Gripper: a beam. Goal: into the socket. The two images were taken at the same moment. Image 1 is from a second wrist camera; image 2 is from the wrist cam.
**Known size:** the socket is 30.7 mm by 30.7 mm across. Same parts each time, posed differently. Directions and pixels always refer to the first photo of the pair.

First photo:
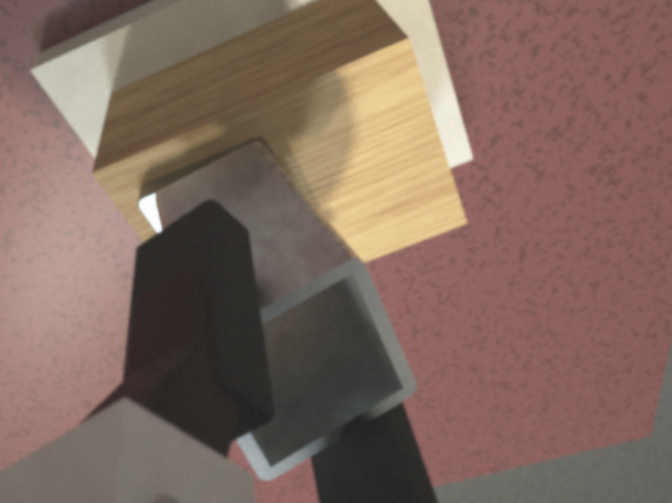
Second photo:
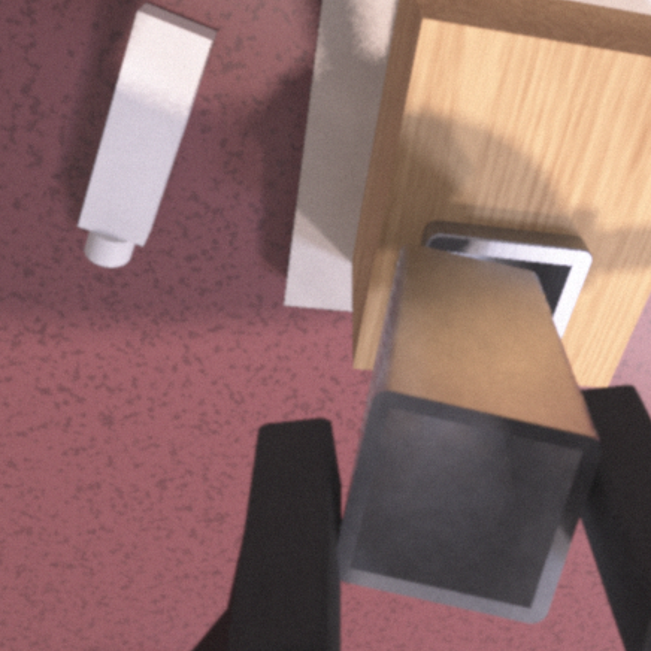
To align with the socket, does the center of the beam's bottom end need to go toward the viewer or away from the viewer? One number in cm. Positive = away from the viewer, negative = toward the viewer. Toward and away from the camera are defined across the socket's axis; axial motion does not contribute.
1.3
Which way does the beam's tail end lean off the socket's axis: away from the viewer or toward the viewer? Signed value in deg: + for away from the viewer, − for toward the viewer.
-14.9
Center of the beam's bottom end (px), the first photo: (230, 214)
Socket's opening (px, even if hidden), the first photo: (229, 223)

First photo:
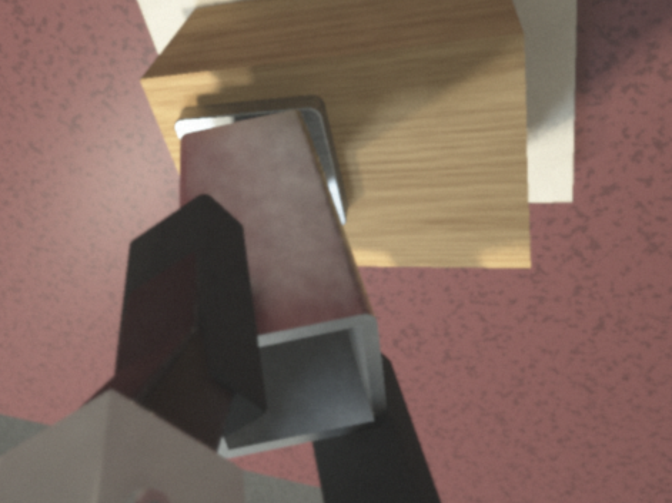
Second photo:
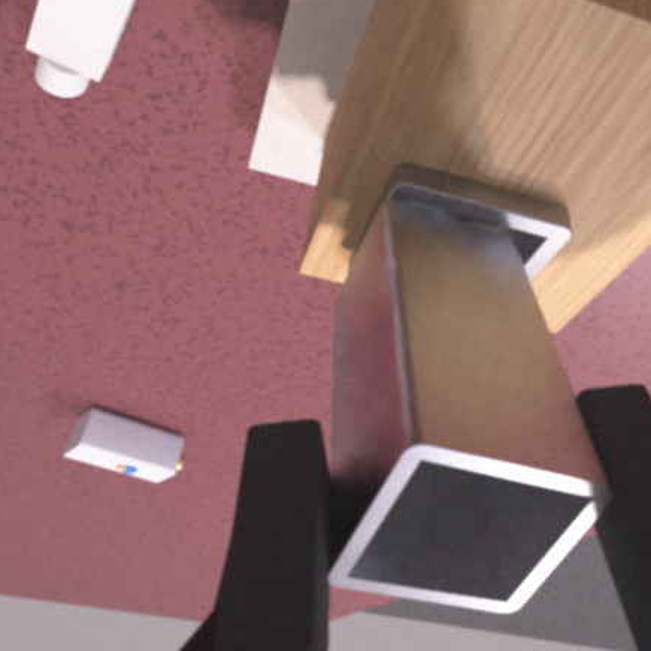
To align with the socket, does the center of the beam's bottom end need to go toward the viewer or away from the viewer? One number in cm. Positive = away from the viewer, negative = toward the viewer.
0.7
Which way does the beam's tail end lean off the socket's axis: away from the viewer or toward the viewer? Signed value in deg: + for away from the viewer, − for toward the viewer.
-9.1
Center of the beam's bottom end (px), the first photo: (251, 170)
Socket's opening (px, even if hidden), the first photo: (261, 175)

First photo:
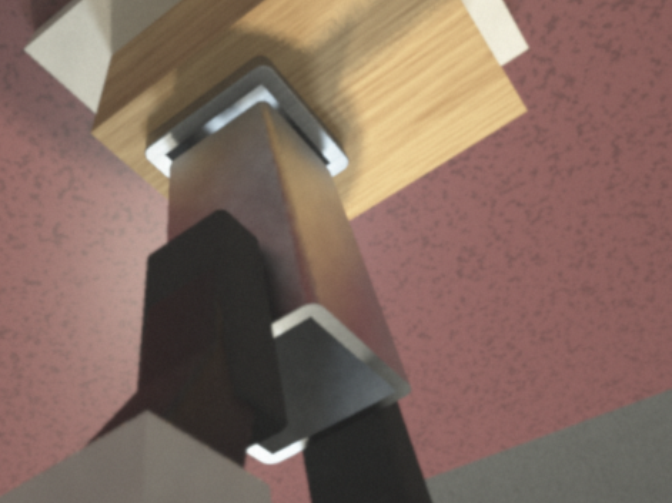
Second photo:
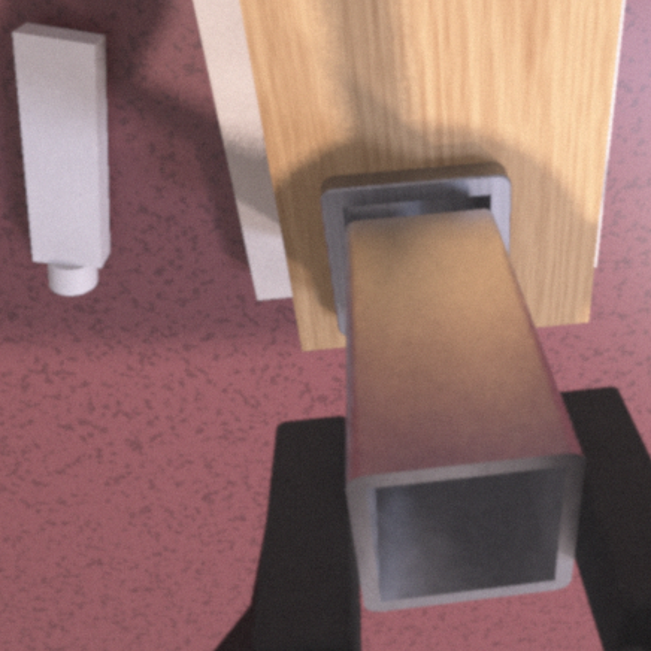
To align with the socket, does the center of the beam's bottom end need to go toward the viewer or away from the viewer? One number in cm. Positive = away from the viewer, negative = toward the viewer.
0.0
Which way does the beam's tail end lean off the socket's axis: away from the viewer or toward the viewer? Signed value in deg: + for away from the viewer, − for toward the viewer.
0.0
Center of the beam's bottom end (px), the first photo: (251, 170)
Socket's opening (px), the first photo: (249, 159)

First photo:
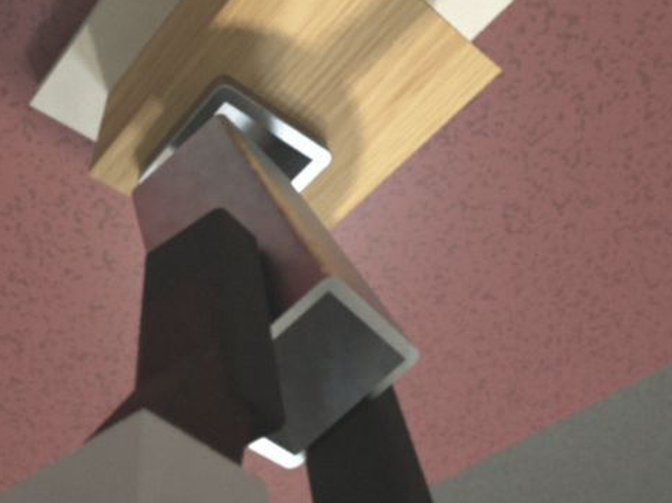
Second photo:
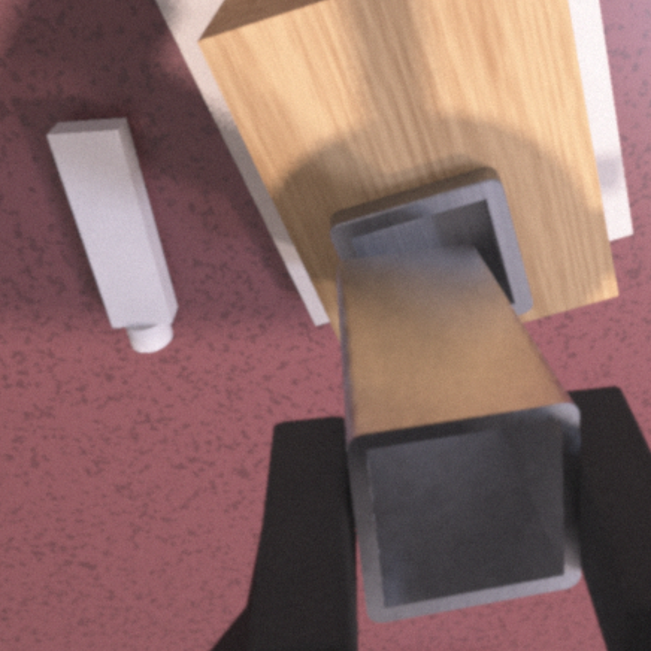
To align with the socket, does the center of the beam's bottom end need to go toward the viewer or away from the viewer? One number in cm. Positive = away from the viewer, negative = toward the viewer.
0.4
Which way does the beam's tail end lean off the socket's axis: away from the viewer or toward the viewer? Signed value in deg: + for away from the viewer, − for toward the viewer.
-4.8
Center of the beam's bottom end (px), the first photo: (213, 187)
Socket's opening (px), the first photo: (235, 171)

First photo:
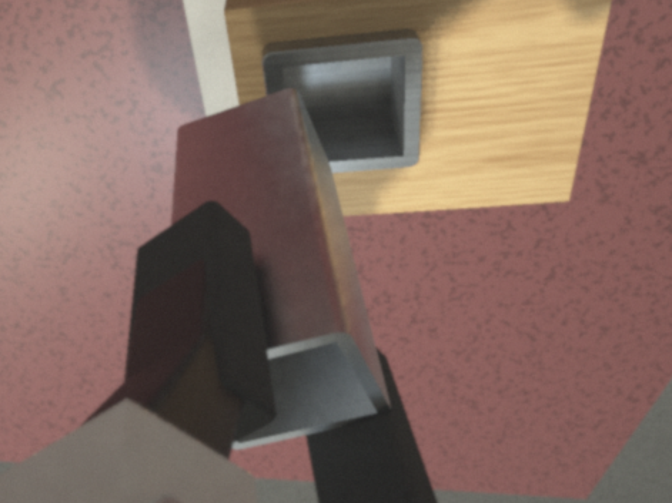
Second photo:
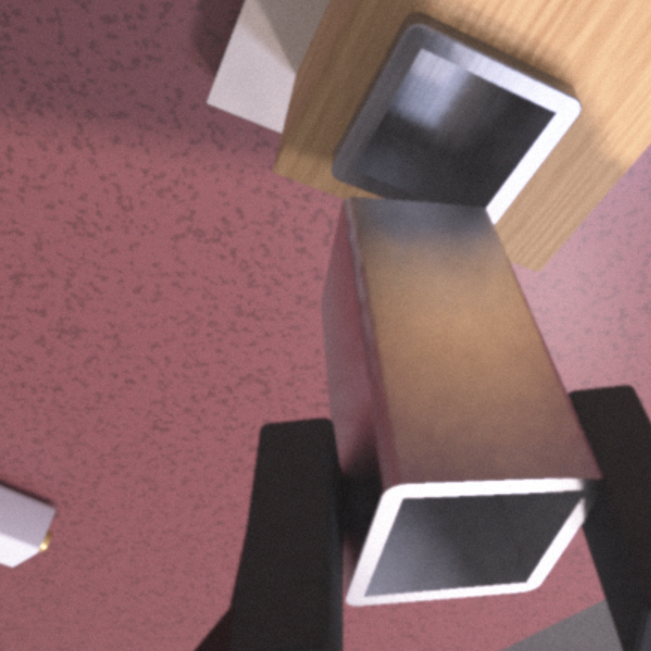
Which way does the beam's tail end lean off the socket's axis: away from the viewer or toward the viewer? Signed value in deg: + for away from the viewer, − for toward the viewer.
6.8
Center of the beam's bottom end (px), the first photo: (257, 151)
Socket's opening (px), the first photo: (344, 113)
